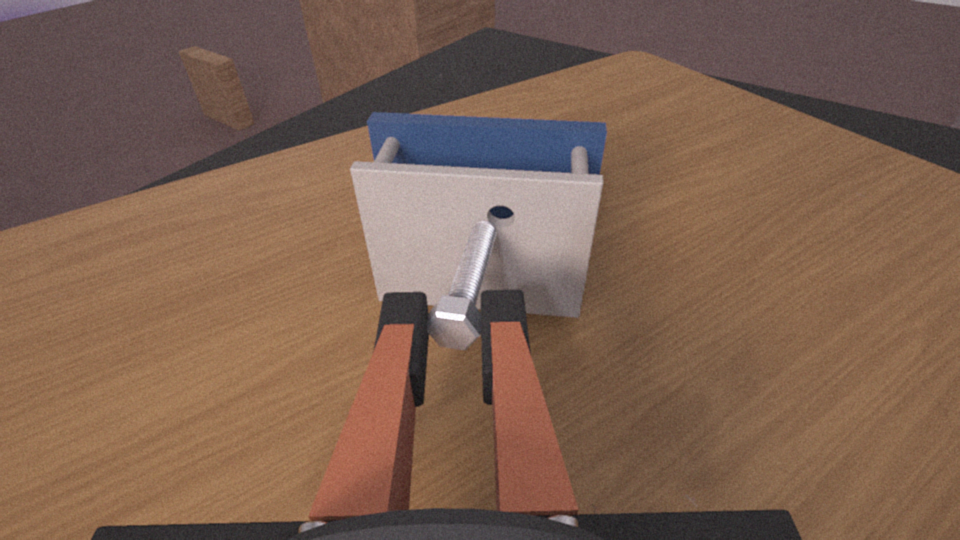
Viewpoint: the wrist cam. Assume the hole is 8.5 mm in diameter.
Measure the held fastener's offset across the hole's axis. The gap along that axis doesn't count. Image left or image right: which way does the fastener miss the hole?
Image left
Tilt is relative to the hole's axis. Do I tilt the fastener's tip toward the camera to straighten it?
Yes.
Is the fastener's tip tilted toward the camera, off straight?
No.
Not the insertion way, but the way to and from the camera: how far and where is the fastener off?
6 mm too far from the camera
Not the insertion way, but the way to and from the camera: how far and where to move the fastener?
6 mm closer to the camera
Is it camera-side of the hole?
No.
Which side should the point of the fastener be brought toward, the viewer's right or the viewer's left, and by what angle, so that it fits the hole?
The viewer's left, 4.3°
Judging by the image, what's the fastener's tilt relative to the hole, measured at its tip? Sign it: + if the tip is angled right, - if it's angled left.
4.3°
